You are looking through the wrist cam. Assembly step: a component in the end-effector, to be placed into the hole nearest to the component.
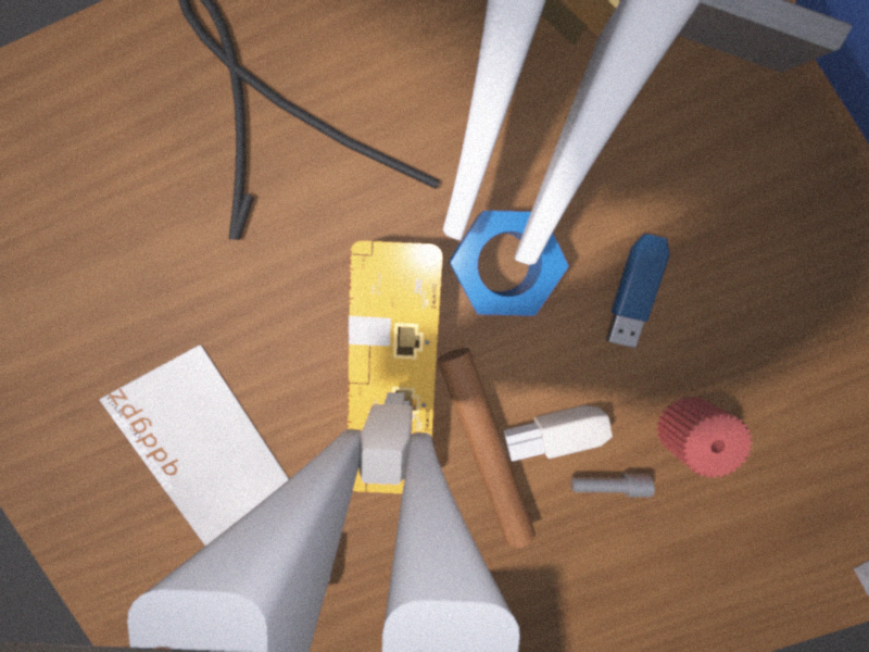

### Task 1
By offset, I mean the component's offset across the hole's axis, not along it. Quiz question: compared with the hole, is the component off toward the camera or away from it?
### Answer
Toward it
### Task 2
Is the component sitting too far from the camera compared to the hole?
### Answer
No
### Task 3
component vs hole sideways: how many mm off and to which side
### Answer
2.8 mm, left
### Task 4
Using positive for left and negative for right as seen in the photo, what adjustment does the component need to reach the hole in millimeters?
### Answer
-2.8 mm
